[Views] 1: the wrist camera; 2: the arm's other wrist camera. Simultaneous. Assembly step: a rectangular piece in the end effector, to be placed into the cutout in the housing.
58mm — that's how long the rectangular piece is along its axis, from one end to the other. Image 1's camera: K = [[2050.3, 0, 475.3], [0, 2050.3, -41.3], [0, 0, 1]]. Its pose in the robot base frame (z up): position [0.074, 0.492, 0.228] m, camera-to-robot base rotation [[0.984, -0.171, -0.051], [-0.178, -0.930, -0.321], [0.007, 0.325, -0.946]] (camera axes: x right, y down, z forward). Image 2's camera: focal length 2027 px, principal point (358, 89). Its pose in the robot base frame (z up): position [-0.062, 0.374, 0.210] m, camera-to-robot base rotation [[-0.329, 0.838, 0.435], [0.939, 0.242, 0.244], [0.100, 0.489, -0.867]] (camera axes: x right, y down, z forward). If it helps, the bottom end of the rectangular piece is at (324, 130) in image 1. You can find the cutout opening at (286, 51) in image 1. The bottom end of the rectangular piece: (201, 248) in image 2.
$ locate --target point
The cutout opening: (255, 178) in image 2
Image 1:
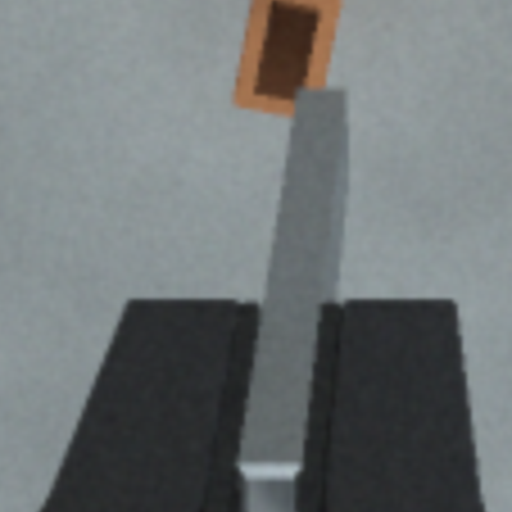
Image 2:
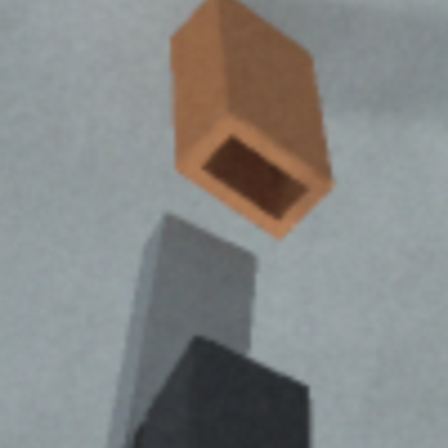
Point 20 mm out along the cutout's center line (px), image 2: (266, 287)
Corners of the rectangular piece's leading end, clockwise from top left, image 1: (304, 90), (340, 90), (343, 169), (308, 169)

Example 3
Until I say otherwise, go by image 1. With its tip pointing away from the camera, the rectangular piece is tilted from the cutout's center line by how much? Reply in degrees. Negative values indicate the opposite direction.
-6.7
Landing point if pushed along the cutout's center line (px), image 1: (330, 91)
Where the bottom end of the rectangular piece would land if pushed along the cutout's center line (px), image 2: (198, 194)

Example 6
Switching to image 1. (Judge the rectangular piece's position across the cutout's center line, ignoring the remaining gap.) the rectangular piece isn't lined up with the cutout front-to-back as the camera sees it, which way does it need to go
forward, toward the camera

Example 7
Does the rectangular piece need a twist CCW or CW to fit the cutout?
It needs a 12.1° twist CW.

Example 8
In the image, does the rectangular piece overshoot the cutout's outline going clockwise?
No.
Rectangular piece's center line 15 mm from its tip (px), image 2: (190, 328)
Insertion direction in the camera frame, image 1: [-0.01, -0.32, 0.95]
